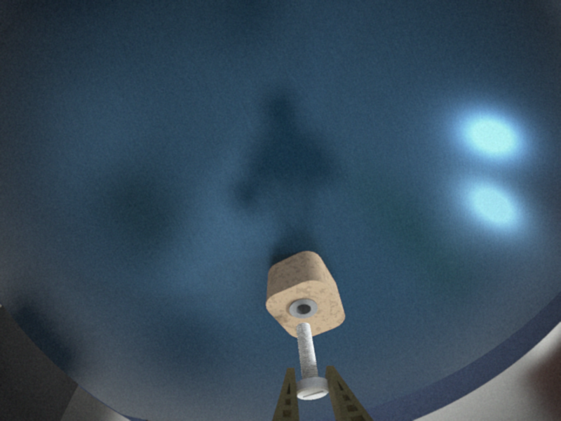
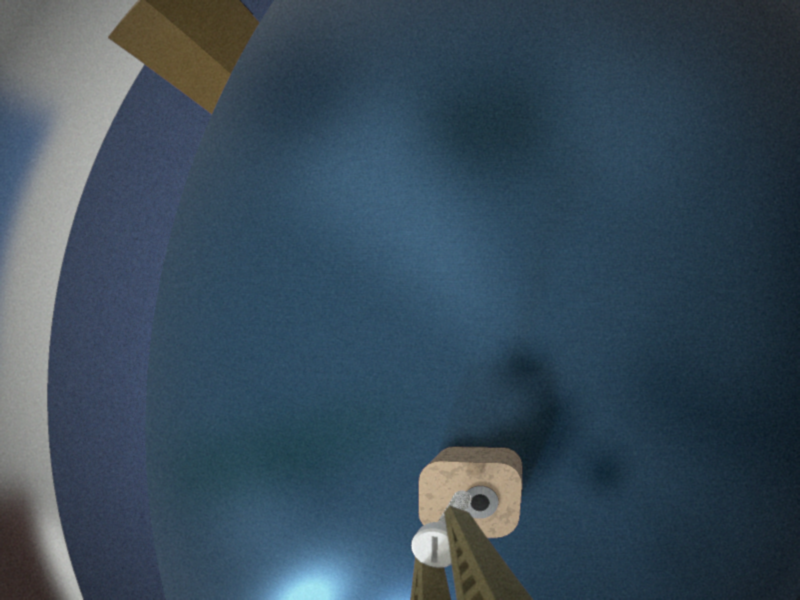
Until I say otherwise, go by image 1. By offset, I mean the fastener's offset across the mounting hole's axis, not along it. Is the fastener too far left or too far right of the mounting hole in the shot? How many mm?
Left, 1 mm

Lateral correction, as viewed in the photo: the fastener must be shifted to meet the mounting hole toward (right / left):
Right

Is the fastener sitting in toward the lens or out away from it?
out

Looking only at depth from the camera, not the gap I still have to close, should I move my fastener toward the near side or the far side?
Toward the near side.

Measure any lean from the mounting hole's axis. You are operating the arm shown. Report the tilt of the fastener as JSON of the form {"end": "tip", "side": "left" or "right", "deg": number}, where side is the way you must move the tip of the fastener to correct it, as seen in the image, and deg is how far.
{"end": "tip", "side": "right", "deg": 2}

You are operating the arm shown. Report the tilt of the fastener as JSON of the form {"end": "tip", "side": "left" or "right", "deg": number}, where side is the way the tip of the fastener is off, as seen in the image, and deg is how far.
{"end": "tip", "side": "left", "deg": 2}
